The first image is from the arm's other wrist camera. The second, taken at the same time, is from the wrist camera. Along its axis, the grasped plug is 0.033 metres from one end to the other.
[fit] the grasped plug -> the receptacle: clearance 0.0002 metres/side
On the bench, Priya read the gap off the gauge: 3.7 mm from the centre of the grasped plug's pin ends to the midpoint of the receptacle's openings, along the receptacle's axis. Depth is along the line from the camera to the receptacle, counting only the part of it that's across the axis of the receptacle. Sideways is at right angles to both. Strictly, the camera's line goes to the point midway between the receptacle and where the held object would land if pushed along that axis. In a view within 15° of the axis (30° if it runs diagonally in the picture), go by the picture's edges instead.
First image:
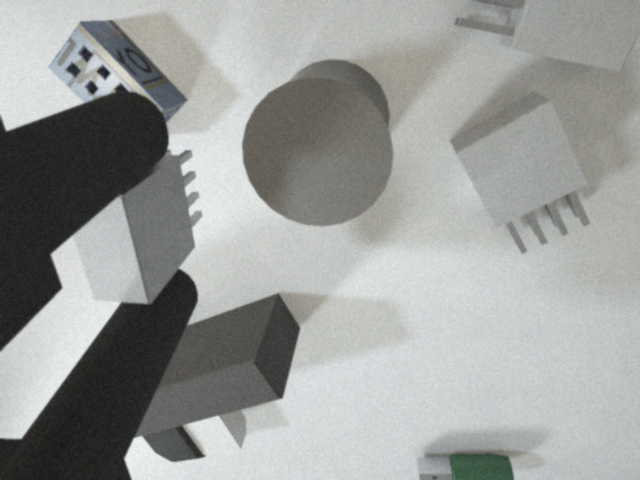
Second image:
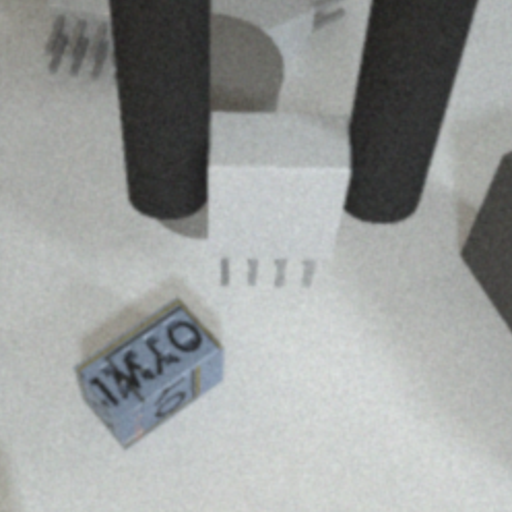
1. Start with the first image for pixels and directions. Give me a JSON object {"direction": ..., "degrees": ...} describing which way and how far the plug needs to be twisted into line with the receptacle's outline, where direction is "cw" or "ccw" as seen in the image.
{"direction": "ccw", "degrees": 41}

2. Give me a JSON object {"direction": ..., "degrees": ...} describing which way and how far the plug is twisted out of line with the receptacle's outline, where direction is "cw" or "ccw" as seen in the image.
{"direction": "cw", "degrees": 41}

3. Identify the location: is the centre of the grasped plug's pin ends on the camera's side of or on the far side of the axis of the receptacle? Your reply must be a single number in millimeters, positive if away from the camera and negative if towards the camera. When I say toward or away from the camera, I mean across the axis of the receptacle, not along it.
-5.8

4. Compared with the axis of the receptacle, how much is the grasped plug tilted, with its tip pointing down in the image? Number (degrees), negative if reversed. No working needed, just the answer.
0

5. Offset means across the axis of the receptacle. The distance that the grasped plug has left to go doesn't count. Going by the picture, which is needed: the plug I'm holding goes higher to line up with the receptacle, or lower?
higher

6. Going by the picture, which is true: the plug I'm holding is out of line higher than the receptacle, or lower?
lower
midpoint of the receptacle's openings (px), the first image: (106, 89)
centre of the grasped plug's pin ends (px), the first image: (184, 184)
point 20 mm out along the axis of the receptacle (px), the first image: (47, 105)
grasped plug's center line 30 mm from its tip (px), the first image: (117, 243)
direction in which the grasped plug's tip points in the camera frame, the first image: [0.12, -0.47, 0.88]
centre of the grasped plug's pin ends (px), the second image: (265, 271)
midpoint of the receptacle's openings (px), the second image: (149, 355)
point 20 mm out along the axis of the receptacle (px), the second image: (142, 293)
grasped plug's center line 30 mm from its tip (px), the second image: (277, 156)
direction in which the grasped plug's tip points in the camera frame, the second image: [0.01, 0.38, 0.93]
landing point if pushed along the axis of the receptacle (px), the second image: (264, 283)
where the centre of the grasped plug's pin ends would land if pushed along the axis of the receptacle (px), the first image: (190, 178)
